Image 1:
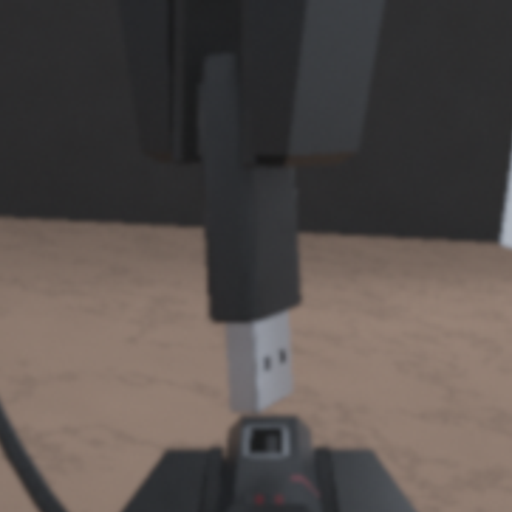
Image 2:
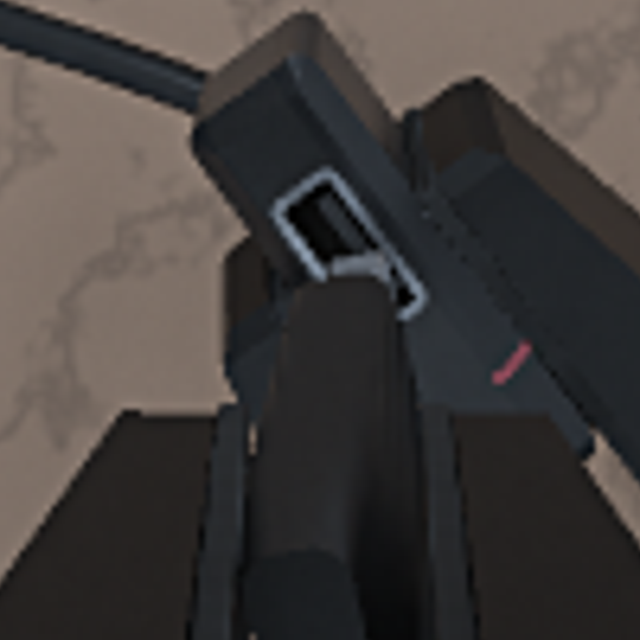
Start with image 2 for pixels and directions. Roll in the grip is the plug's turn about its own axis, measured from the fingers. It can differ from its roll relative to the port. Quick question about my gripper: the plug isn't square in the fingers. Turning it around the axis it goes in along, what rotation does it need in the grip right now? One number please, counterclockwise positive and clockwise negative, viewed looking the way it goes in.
-13°
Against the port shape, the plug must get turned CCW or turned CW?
CCW
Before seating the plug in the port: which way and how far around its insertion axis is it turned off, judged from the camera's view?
clockwise 24°
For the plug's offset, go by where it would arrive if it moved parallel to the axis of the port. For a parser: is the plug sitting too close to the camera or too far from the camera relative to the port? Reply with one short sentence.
It is too far from the camera.
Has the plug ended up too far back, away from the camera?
Yes
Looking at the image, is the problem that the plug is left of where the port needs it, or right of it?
It's right of it.
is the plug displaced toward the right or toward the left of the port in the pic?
toward the right
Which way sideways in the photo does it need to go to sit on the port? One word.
left
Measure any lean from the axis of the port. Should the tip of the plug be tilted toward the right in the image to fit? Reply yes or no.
no
